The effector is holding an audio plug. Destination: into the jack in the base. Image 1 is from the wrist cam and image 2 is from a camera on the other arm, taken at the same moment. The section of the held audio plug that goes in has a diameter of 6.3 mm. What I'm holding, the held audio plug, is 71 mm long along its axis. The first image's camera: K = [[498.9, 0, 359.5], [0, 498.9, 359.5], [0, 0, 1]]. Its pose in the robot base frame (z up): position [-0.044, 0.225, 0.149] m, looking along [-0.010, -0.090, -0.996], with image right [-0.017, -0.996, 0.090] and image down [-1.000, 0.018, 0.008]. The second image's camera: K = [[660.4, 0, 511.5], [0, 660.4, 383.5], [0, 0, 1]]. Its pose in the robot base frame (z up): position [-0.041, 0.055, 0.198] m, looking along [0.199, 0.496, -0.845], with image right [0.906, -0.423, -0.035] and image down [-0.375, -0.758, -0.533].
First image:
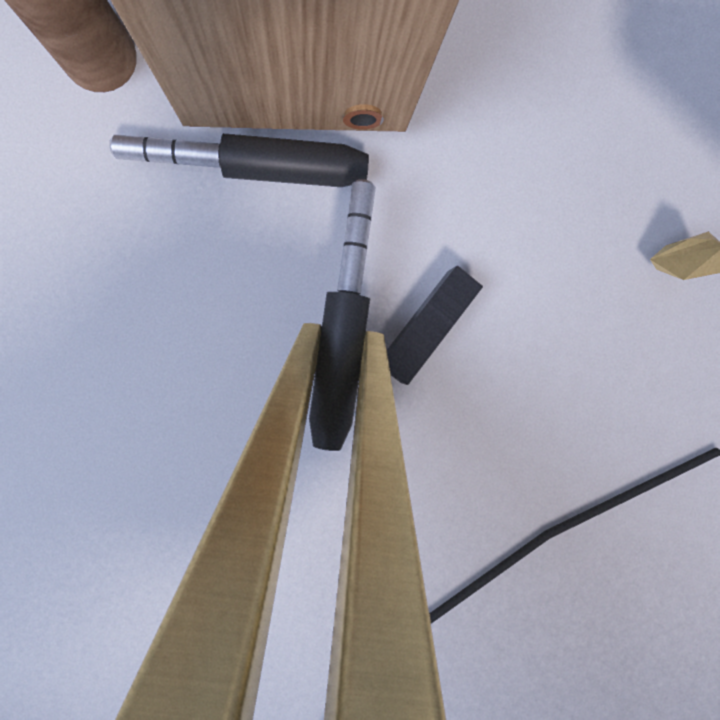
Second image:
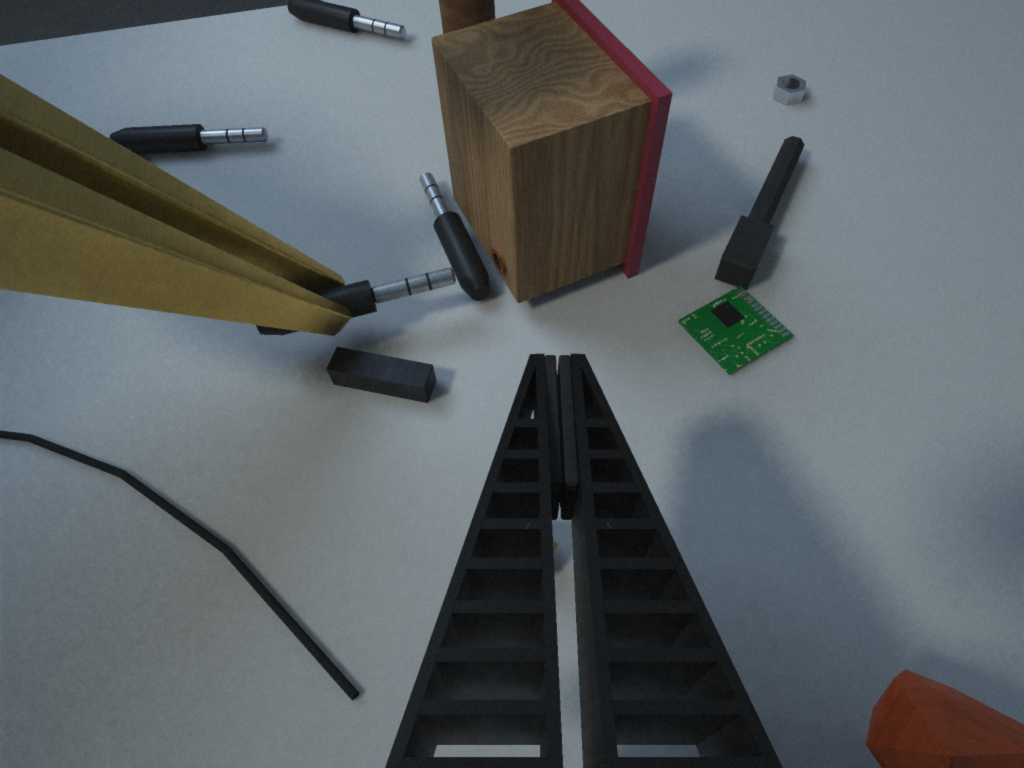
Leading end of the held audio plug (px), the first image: (364, 182)
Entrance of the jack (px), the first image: (363, 120)
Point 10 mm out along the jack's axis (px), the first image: (363, 158)
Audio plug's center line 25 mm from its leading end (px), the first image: (351, 276)
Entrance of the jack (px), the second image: (497, 261)
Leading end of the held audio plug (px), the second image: (454, 275)
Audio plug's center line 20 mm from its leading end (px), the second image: (400, 288)
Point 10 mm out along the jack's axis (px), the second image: (472, 270)
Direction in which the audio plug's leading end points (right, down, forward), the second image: [0.96, -0.26, 0.11]
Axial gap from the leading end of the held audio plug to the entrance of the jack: 16.8 mm
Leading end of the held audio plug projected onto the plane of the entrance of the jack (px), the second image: (496, 259)
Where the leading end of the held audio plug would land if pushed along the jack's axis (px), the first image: (363, 118)
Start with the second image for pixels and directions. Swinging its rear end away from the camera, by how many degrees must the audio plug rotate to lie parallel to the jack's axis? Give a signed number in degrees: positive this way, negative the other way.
-7
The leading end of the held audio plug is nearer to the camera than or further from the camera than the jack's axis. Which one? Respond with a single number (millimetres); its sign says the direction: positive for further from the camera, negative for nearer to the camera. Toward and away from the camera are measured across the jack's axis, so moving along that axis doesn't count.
-0.7
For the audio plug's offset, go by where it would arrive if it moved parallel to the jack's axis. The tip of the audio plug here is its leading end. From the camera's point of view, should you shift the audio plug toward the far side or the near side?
The far side
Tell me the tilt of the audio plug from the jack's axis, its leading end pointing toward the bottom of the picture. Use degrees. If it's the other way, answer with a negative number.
6
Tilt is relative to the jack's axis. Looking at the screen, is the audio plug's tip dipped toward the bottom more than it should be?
Yes
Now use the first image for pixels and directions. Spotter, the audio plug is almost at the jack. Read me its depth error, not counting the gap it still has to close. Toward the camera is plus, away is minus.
+1.0 mm
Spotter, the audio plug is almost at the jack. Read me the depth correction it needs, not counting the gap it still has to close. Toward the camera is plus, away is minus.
-1.0 mm
